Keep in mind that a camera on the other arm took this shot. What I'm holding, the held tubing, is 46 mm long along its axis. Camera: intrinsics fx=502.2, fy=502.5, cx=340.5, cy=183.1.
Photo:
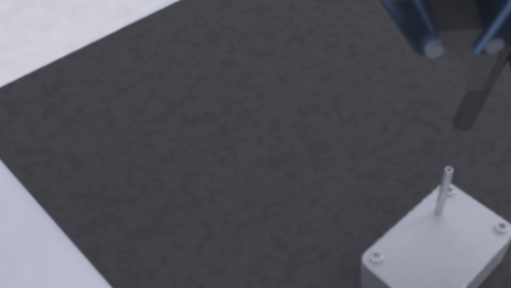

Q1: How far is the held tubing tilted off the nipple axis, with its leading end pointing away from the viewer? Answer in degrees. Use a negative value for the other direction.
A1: +14
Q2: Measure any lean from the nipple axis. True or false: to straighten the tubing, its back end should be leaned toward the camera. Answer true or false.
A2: false
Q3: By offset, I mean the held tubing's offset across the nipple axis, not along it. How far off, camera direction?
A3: 5 mm too far from the camera.
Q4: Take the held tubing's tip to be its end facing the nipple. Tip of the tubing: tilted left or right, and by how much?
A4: Left by 7°
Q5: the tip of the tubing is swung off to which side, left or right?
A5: left
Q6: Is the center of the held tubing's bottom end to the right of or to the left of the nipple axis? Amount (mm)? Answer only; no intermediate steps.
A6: Right, 1 mm
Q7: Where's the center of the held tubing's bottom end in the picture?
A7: (462, 123)
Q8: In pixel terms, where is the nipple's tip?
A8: (449, 169)
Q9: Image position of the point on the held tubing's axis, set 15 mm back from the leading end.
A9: (473, 100)
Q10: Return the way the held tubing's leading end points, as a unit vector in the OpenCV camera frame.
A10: [-0.04, 0.41, 0.91]
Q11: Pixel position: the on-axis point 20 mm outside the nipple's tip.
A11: (458, 133)
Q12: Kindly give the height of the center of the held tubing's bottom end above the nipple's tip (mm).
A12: 21 mm
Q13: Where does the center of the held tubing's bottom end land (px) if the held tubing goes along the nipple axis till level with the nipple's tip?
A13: (452, 160)
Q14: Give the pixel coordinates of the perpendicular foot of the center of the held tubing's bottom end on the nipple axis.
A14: (458, 132)
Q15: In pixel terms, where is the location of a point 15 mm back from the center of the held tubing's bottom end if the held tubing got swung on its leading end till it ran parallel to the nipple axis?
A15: (470, 91)
